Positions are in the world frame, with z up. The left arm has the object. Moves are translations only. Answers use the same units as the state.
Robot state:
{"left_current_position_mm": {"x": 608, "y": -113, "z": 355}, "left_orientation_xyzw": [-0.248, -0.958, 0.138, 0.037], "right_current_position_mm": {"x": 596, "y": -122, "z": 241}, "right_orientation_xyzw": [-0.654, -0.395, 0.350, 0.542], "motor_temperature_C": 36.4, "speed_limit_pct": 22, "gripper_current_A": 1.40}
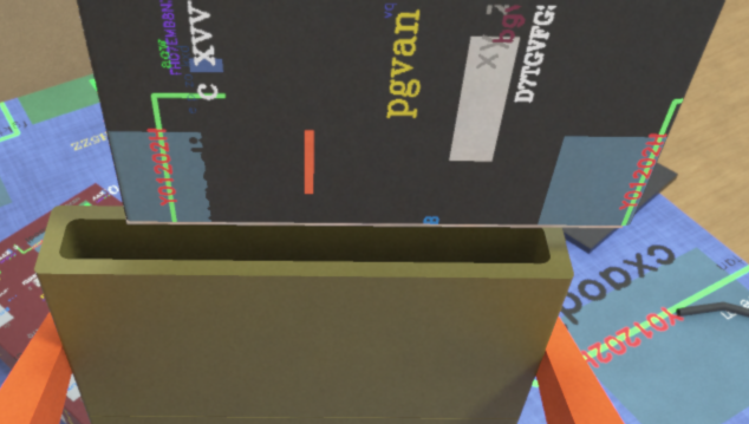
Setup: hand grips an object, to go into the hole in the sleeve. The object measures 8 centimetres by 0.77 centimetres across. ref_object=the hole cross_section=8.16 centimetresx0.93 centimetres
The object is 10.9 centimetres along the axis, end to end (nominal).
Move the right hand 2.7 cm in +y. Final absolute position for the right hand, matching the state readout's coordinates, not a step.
{"x": 596, "y": -95, "z": 241}
